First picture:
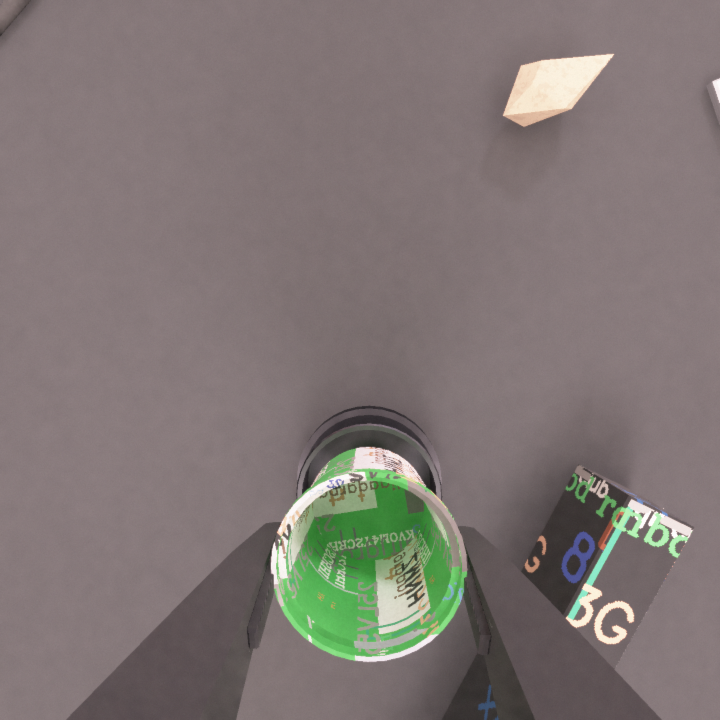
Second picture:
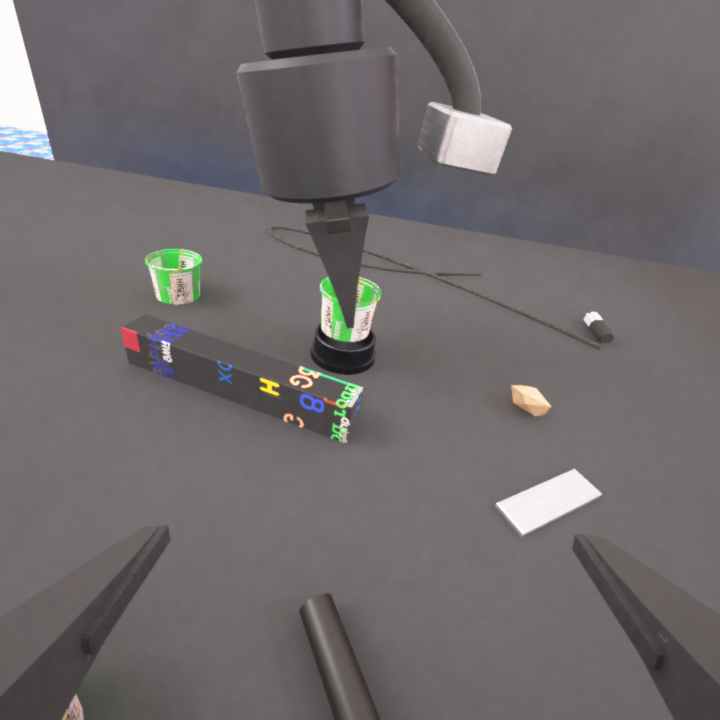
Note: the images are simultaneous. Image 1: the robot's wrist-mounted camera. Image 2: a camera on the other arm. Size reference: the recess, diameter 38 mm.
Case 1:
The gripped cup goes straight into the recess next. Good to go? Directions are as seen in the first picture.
Yes. It's lined up and straight, so guide it straight in.
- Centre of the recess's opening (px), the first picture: [368, 496]
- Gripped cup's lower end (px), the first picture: [368, 505]
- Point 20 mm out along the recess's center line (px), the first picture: [368, 530]
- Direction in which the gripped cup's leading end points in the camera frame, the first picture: [0.02, -0.06, 1.00]
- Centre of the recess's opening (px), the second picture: [345, 333]
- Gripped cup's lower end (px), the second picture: [345, 328]
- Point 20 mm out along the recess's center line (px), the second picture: [349, 307]
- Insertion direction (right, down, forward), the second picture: [-0.14, 0.81, 0.57]
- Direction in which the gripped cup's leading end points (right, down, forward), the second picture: [-0.14, 0.81, 0.57]
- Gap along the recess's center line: 3.9 mm
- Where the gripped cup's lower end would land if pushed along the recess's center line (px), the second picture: [344, 333]
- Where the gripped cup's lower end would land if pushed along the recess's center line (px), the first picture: [368, 499]
